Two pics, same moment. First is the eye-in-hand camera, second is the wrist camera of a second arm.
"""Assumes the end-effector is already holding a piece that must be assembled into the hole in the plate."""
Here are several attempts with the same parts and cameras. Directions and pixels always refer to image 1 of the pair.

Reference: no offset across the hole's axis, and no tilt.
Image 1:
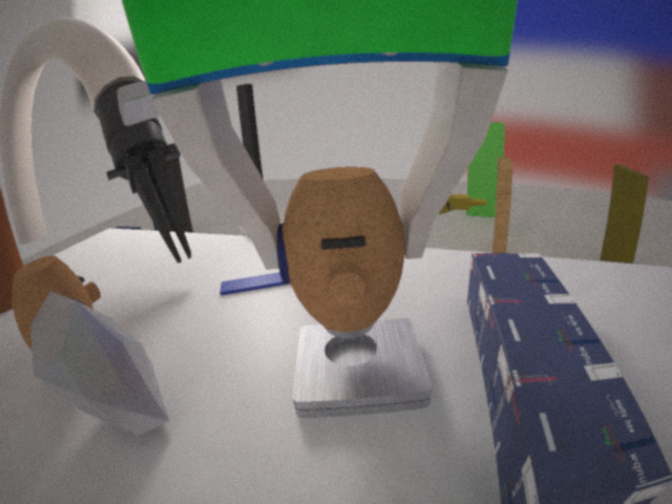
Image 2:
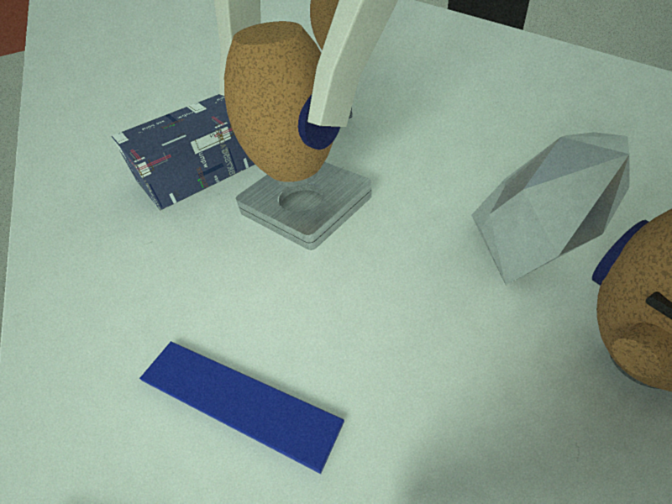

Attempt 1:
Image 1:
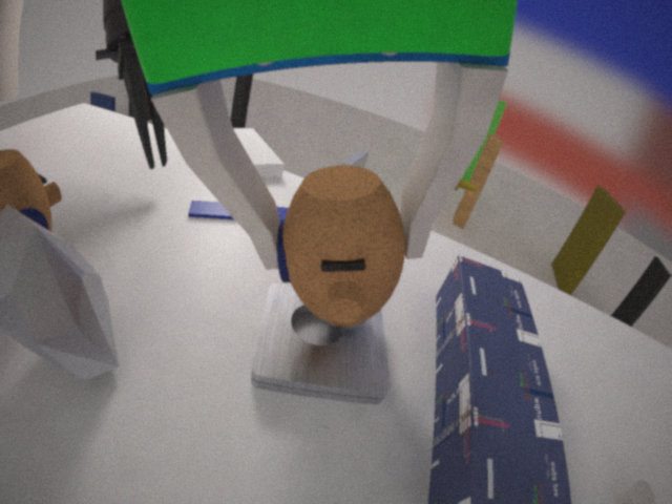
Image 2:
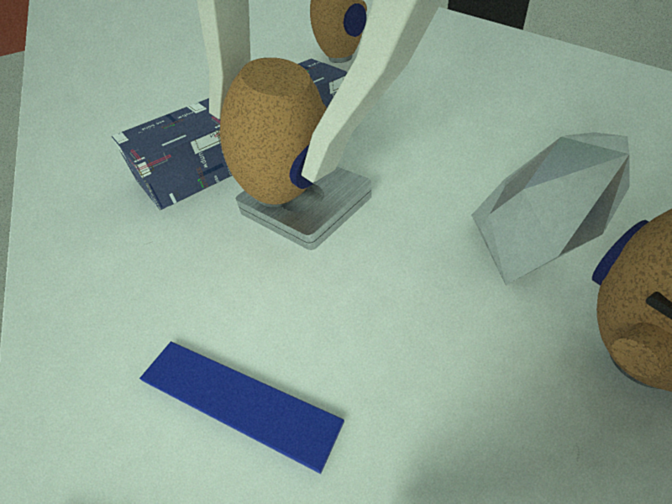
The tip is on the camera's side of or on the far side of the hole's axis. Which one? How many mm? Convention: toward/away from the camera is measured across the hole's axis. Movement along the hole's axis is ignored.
12.3 mm to the far side
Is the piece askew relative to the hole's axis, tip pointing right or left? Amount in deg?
15.3 degrees right
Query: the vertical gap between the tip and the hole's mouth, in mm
3.8
